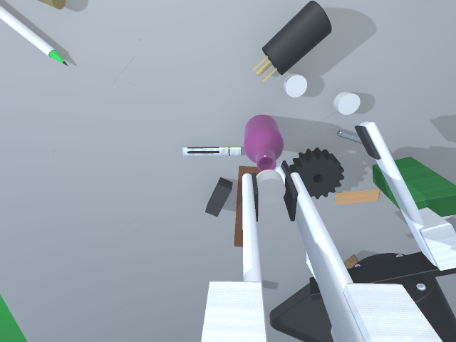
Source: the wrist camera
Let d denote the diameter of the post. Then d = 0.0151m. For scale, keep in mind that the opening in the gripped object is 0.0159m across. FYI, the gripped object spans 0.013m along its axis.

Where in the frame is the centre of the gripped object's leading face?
(268, 181)

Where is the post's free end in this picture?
(266, 164)

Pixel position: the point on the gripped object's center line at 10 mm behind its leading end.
(270, 188)

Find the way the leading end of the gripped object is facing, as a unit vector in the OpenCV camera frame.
[0.05, -0.47, 0.88]

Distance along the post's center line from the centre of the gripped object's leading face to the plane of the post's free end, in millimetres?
16 mm

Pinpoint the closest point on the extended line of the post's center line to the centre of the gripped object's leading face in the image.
(267, 174)

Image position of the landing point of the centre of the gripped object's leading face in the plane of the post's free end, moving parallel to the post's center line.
(266, 170)

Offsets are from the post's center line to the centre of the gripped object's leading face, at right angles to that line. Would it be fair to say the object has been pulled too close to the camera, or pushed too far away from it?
pushed

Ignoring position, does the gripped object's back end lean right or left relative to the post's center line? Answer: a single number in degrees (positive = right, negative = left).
2
